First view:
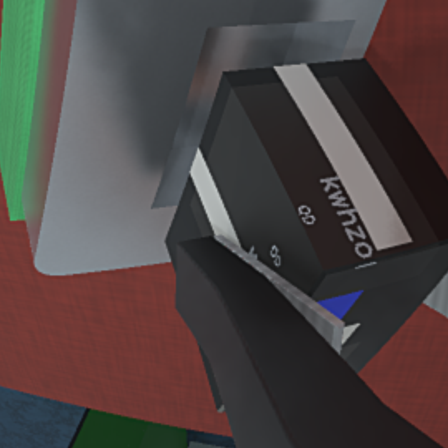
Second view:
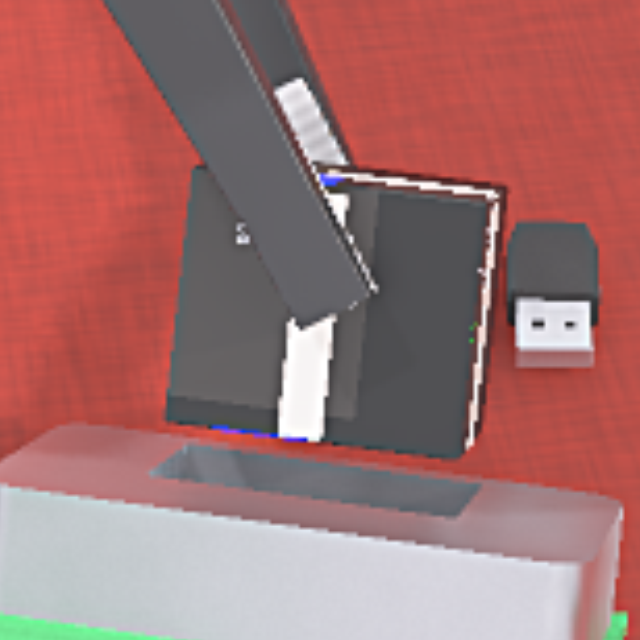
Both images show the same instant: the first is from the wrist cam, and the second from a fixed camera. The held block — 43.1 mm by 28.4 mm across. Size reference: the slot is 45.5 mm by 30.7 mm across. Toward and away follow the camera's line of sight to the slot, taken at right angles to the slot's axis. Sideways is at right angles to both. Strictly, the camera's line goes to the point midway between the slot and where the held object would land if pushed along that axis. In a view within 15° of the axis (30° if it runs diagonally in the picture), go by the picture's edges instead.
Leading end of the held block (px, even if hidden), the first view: (260, 155)
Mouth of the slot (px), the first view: (250, 122)
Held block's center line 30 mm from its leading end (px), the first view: (326, 296)
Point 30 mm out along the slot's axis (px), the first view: (315, 253)
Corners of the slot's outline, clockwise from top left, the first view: (207, 27), (355, 19), (279, 191), (150, 208)
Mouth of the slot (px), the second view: (317, 479)
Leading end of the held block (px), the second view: (325, 428)
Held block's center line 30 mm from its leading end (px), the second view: (347, 225)
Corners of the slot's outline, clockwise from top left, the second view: (144, 475), (187, 443), (483, 484), (456, 518)
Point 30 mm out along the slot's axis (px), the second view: (340, 277)
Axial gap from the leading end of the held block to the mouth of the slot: 8 mm
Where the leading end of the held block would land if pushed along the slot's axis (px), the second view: (319, 481)
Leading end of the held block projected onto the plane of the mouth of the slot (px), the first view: (244, 124)
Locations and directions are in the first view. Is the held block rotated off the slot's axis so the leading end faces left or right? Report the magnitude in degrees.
0°
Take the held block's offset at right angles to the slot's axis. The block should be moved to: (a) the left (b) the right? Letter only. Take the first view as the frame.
b
